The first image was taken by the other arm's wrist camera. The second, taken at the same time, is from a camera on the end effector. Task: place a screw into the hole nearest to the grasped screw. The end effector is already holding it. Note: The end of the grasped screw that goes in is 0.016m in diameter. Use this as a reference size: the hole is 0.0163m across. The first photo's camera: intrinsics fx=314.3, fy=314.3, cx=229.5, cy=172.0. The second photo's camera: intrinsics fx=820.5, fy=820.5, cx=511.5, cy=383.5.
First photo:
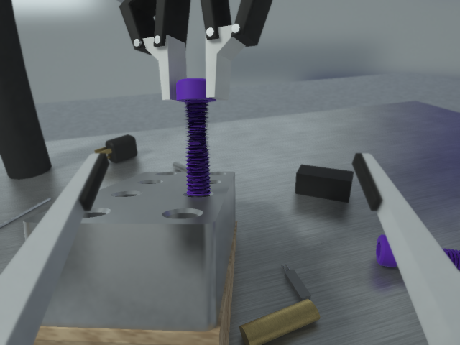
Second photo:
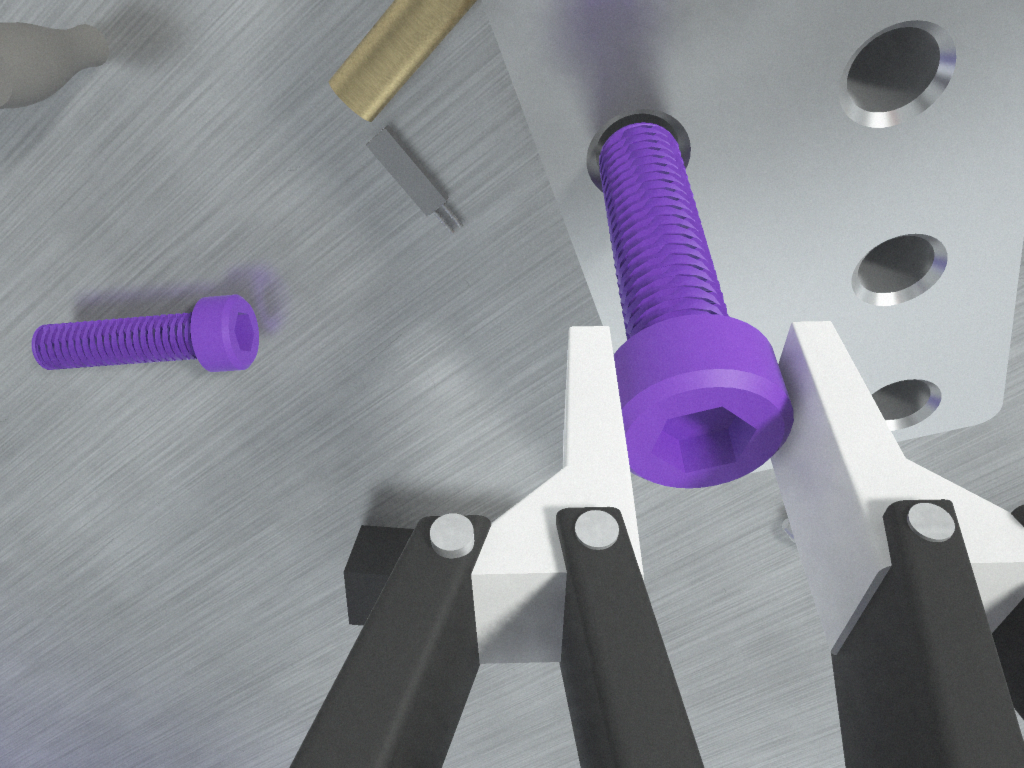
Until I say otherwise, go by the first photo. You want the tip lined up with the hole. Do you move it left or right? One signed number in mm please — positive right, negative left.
0
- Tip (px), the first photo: (198, 193)
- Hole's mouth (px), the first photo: (198, 194)
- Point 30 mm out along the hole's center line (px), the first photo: (197, 147)
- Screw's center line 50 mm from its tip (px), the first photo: (196, 115)
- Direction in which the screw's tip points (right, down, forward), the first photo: [0.01, 0.99, 0.13]
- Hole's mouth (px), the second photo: (638, 157)
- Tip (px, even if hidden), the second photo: (638, 157)
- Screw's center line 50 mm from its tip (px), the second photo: (678, 334)
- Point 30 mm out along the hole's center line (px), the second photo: (660, 252)
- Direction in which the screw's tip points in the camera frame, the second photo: [-0.02, -0.73, 0.68]
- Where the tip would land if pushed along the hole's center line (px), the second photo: (638, 157)
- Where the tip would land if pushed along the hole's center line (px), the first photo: (198, 194)
